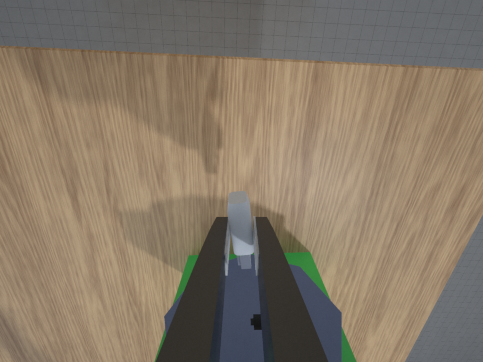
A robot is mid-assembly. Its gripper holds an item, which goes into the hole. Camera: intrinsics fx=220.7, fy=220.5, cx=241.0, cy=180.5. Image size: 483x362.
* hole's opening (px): [258, 321]
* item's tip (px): [246, 262]
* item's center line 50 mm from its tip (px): [238, 201]
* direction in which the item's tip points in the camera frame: [0.11, 0.88, 0.47]
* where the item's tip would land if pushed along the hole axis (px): [247, 312]
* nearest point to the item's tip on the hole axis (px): [258, 269]
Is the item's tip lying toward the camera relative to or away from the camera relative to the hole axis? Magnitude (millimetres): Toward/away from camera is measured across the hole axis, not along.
away, 7.1 mm
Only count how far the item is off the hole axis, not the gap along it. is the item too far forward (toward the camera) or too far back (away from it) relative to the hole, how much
too far back, 7.1 mm
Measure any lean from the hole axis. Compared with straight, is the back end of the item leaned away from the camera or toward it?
Toward the camera
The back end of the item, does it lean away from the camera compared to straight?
No
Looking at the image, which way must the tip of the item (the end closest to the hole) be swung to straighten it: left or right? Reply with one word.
left
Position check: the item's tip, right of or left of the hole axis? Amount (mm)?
left, 7.9 mm
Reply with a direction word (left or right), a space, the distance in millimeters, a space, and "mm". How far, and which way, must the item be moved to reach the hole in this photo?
right 7.9 mm
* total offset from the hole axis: 10.6 mm
